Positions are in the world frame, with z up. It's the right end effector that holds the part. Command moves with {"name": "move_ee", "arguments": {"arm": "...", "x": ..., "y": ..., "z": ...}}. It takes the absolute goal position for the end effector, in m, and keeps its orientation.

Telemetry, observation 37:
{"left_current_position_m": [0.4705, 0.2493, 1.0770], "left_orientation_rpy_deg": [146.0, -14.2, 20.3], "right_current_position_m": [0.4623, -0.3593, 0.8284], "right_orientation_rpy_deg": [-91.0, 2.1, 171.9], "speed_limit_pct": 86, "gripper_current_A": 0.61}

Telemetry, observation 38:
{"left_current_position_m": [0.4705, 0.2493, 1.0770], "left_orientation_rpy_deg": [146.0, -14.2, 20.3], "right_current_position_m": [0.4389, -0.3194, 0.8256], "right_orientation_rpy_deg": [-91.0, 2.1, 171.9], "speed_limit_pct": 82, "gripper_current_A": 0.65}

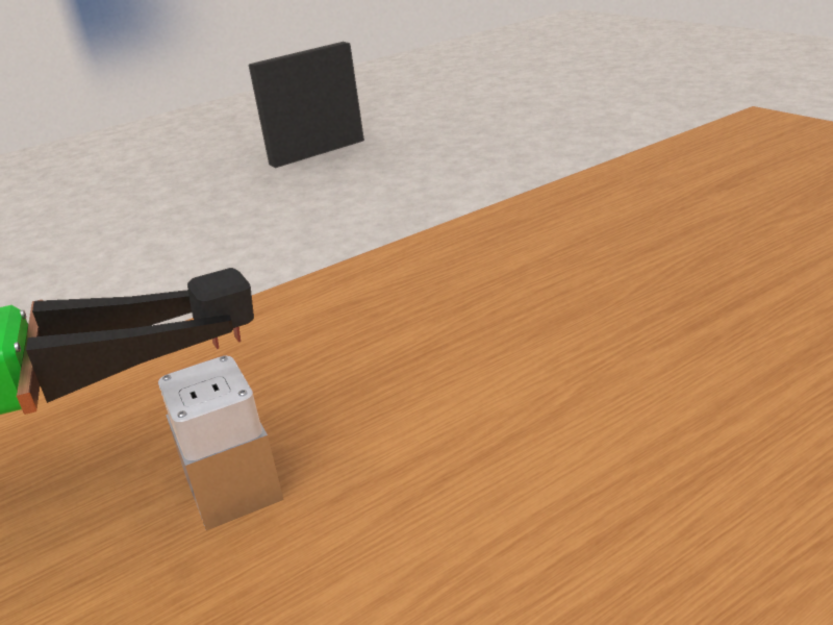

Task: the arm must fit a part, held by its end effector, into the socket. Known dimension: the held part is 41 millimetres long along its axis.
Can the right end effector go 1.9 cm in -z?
{"name": "move_ee", "arguments": {"arm": "right", "x": 0.4389, "y": -0.3194, "z": 0.8066}}
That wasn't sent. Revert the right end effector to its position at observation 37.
{"name": "move_ee", "arguments": {"arm": "right", "x": 0.4623, "y": -0.3593, "z": 0.8284}}
